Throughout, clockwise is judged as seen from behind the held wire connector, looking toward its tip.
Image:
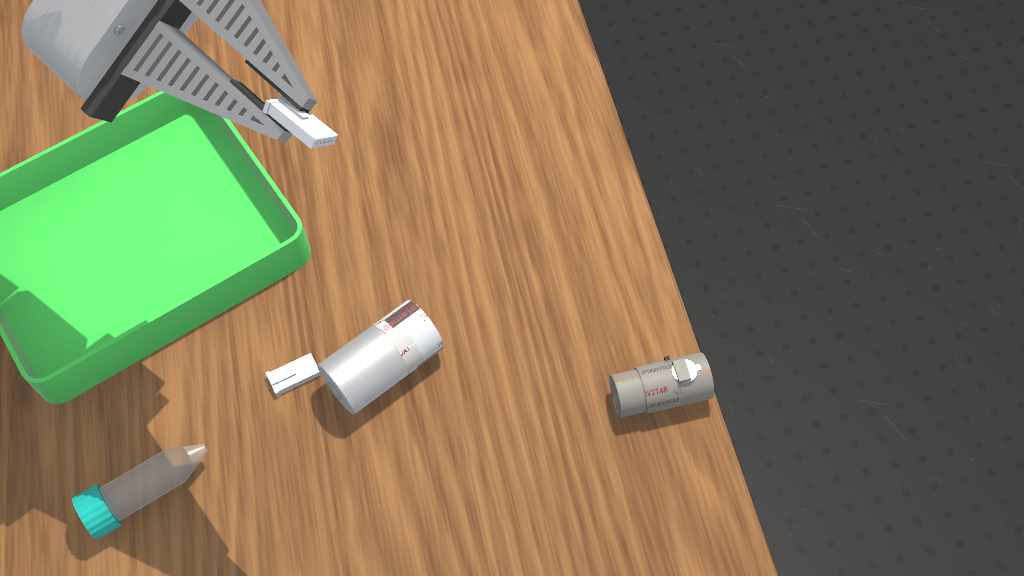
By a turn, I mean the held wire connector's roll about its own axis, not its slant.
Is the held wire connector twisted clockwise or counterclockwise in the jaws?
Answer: clockwise
